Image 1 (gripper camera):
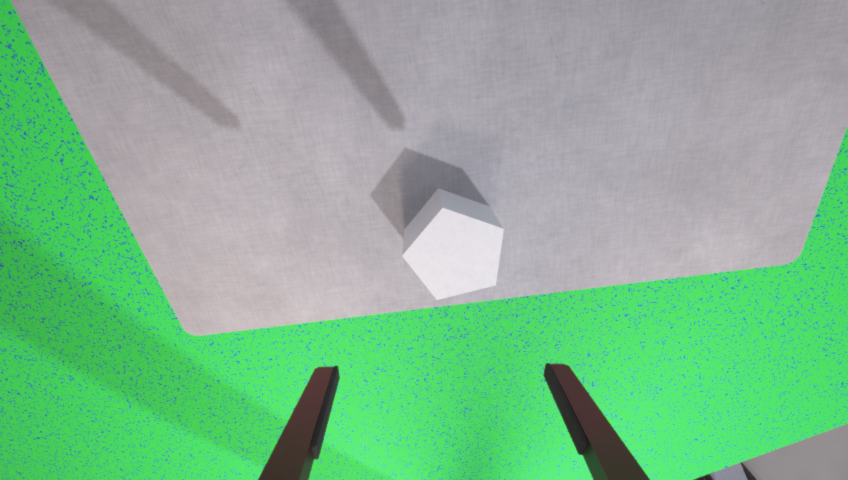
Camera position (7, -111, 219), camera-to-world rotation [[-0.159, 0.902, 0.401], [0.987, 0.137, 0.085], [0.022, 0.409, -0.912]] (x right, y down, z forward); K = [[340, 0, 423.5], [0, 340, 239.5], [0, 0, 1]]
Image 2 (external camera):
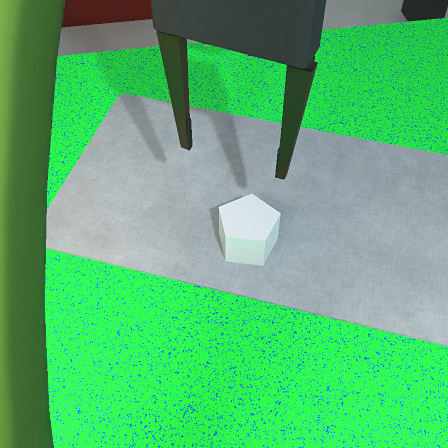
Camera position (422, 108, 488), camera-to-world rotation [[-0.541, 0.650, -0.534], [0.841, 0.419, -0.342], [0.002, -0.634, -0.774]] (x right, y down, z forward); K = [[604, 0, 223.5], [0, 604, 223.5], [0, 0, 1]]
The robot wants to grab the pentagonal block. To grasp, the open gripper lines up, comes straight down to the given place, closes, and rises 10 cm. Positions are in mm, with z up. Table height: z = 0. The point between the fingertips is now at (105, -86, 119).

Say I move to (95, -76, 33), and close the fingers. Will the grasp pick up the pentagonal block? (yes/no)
yes
